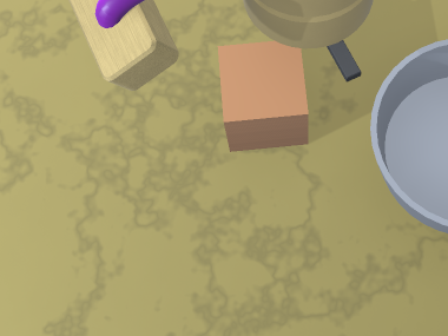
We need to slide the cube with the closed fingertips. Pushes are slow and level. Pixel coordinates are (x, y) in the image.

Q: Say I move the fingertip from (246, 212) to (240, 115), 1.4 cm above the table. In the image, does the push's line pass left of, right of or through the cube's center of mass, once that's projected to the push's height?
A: Left of it

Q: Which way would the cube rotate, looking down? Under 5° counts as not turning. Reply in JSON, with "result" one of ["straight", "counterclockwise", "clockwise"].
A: {"result": "clockwise"}
